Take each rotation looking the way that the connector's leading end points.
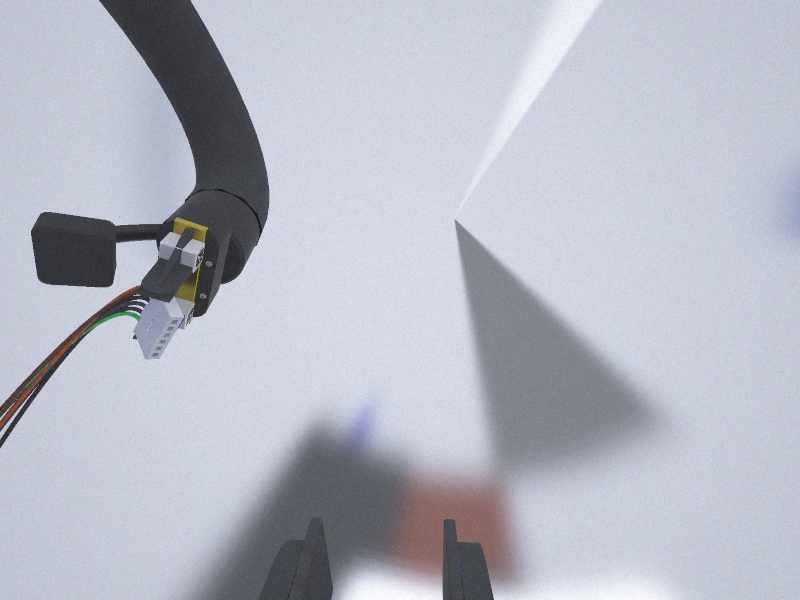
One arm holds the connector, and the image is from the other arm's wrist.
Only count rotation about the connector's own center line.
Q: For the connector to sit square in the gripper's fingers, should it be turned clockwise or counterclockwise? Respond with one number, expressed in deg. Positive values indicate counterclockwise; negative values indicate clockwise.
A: -17
